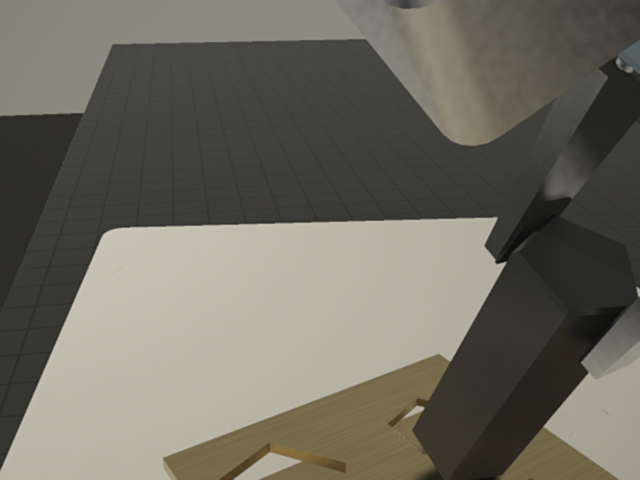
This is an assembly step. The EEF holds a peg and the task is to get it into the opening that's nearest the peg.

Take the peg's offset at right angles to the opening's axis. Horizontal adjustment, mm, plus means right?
-10.2 mm
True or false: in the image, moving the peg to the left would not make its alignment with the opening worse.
True
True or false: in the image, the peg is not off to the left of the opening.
True
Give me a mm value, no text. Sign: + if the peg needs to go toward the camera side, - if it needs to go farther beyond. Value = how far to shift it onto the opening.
-19.1
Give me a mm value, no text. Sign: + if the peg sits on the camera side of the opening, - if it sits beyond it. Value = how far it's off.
19.1
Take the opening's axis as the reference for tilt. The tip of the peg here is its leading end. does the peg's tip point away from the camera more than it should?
yes
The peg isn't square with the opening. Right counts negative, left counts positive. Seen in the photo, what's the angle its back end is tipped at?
-14°
